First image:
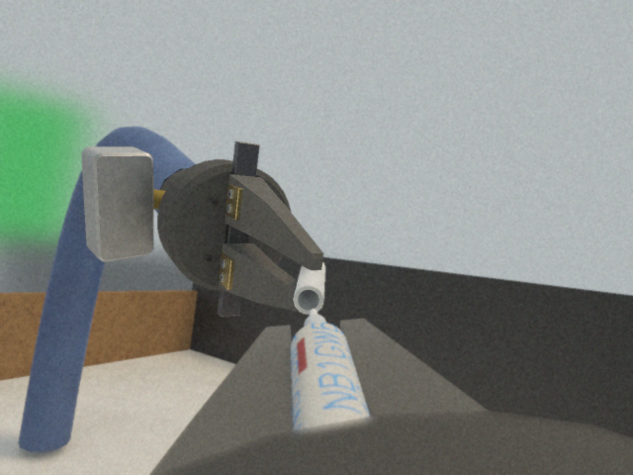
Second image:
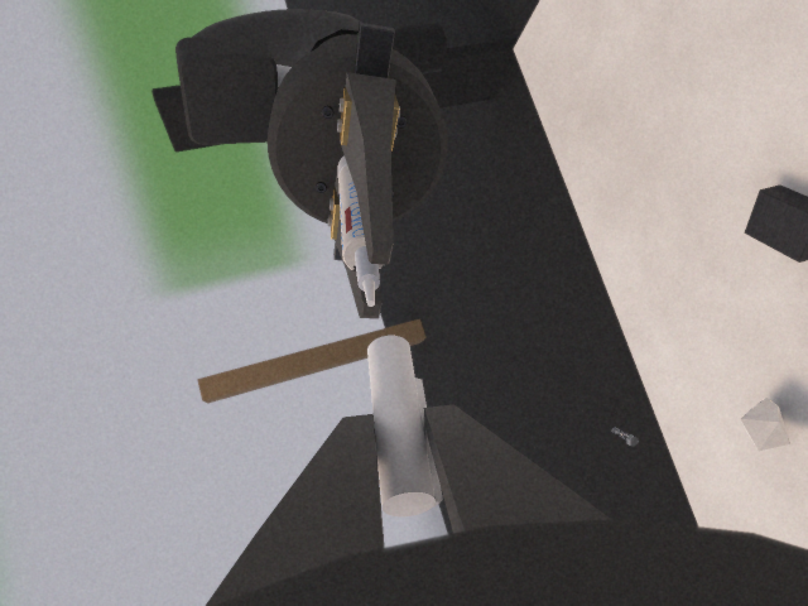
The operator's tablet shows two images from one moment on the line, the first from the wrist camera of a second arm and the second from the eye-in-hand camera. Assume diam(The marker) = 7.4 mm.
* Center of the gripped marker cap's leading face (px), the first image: [308, 300]
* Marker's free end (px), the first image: [313, 312]
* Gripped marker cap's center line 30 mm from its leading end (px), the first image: [312, 276]
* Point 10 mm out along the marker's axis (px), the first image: [311, 301]
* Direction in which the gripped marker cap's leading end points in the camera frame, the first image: [-0.03, 0.21, -0.98]
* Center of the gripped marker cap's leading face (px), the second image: [388, 348]
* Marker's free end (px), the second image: [371, 303]
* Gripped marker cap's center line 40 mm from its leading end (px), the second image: [407, 492]
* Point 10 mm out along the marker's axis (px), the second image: [373, 326]
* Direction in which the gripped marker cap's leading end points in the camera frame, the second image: [-0.12, -0.71, 0.70]
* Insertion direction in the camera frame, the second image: [-0.12, -0.63, 0.77]
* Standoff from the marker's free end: 19.4 mm
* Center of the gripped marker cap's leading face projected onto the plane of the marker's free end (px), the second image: [382, 302]
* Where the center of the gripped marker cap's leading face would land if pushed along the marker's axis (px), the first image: [311, 321]

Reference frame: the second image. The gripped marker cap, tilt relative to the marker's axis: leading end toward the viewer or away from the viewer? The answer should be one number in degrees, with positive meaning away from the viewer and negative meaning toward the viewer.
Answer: -6

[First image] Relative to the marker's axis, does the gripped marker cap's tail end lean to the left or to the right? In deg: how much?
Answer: Right, 6 degrees

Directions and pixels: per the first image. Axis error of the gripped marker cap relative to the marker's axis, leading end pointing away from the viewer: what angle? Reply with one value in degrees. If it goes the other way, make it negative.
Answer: -2

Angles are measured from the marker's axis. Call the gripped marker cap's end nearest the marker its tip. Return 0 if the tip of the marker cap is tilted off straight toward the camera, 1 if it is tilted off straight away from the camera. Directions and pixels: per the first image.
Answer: 0
